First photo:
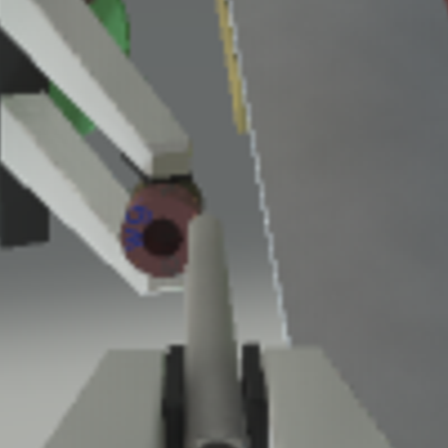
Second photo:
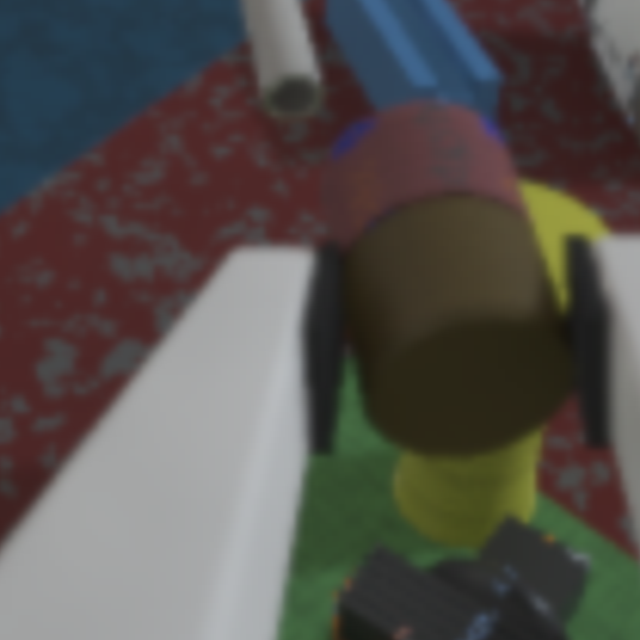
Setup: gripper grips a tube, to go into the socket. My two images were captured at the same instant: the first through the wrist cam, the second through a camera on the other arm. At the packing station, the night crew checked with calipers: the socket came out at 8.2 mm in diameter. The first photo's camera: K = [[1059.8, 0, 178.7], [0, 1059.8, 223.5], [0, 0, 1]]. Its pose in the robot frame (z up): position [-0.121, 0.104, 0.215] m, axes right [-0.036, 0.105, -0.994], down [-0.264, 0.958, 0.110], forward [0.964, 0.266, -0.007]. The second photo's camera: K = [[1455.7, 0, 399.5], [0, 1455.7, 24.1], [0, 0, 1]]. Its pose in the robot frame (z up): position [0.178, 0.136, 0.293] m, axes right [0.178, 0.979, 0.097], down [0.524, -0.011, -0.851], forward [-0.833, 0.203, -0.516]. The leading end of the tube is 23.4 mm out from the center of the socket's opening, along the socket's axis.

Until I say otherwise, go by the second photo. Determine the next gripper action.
Swing the tube's rear end 2° right, pivoting on its tip. Move the tube 9 mm right and 7 mm toward the camera. Then guide it straight in.
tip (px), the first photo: (205, 230)
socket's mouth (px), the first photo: (162, 238)
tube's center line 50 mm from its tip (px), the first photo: (210, 325)
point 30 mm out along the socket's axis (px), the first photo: (155, 288)
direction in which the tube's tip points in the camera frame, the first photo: [0.01, -0.24, 0.97]
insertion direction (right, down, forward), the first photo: [0.02, -0.27, 0.96]
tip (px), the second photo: (293, 97)
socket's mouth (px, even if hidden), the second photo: (414, 176)
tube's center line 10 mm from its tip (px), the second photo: (279, 41)
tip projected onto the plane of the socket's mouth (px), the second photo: (323, 257)
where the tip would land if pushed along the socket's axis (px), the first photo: (205, 197)
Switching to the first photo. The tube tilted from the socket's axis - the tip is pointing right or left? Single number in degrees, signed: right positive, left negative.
-1
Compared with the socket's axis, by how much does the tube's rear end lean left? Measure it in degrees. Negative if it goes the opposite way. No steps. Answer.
-1
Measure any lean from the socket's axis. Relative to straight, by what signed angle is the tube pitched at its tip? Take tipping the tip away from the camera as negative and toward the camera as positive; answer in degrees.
-2°
